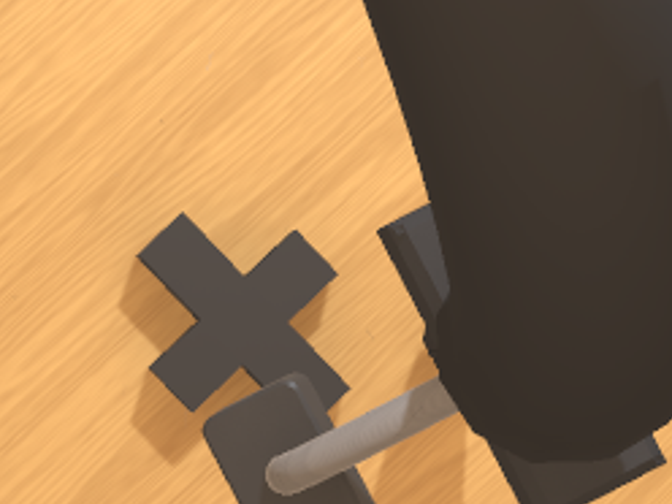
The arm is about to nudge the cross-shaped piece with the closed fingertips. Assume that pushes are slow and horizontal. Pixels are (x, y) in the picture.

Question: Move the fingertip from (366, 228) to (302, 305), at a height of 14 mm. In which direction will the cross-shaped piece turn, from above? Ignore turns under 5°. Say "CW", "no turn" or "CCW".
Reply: CW

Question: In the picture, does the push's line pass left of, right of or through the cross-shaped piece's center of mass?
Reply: Right of it

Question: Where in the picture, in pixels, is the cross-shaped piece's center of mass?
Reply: (242, 321)
